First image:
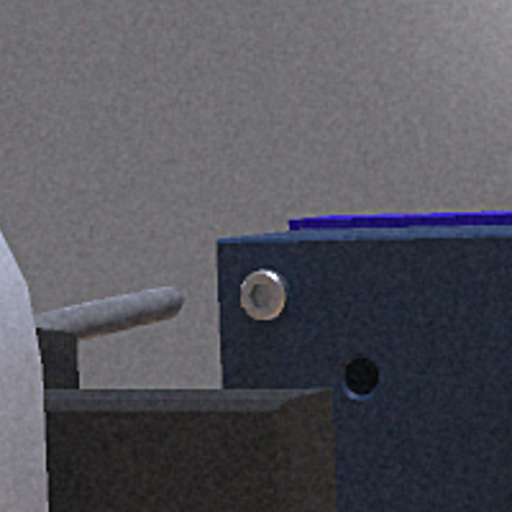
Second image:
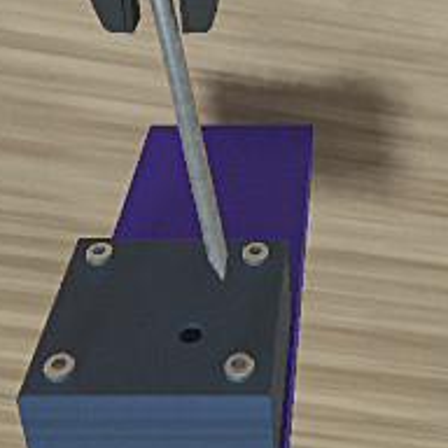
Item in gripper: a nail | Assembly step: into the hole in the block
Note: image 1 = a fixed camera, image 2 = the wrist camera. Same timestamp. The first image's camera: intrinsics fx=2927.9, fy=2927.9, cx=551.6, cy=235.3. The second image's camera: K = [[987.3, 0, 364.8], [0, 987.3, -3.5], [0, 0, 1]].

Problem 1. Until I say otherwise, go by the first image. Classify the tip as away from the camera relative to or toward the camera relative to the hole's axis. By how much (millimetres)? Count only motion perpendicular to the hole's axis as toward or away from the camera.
6.4 mm away
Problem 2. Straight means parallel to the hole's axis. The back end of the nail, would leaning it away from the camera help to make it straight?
Yes
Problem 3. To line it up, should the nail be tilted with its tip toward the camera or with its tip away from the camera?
Tilt it 6° with its tip toward the camera.
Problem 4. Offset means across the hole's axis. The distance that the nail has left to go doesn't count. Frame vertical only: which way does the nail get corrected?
Toward the bottom
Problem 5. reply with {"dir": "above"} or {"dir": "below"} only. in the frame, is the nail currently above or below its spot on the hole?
{"dir": "above"}
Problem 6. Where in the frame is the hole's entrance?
[359, 376]
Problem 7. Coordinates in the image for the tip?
[183, 298]
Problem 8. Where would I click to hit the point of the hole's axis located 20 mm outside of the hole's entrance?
[271, 397]
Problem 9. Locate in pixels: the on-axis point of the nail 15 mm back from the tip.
[121, 313]
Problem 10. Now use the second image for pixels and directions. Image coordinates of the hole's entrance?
[190, 333]
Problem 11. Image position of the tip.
[222, 278]
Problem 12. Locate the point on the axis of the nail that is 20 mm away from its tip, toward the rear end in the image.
[199, 171]
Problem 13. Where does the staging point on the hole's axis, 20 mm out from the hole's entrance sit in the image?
[180, 241]
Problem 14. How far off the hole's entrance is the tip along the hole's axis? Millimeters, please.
20.6 mm
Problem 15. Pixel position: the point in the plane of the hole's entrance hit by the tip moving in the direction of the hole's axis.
[230, 375]
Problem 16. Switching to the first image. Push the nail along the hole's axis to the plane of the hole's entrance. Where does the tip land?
[279, 283]
